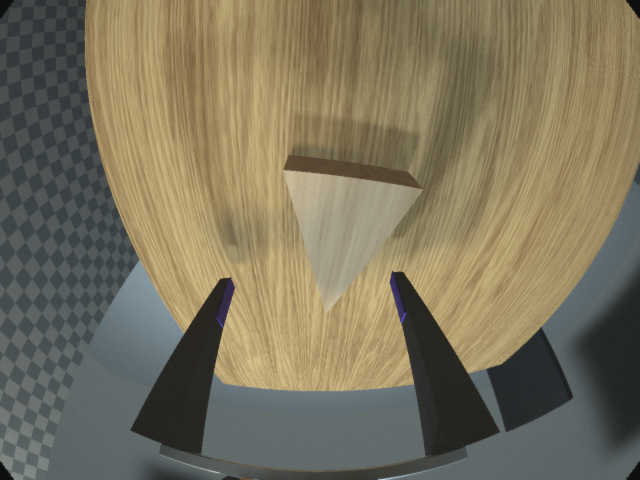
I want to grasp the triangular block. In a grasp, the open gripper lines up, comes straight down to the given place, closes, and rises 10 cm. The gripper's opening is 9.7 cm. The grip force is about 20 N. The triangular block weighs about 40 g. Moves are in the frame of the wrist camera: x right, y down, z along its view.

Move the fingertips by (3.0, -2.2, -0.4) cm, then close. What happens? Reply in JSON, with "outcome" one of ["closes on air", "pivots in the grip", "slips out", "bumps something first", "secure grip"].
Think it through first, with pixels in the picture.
Open fingertips: (277, 246) and (437, 239)
Their height above the table: 0.9 cm
Way in: clear.
The fingers overlap it by 1.2 cm from their tips.
Width at the pads: 3.5 cm
Once gripped, the pads press on it about 20° from head-on.
Weight: about 40 g
Center of mass: (342, 225), 1.3 cm horizontally from the middle of where it's gripped
The pads can hold that.
Answer: {"outcome": "secure grip"}

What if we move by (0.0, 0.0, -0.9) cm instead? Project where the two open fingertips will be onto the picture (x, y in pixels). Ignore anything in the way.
(228, 284) and (394, 279)

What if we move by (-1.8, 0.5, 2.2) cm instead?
(221, 282) and (356, 279)
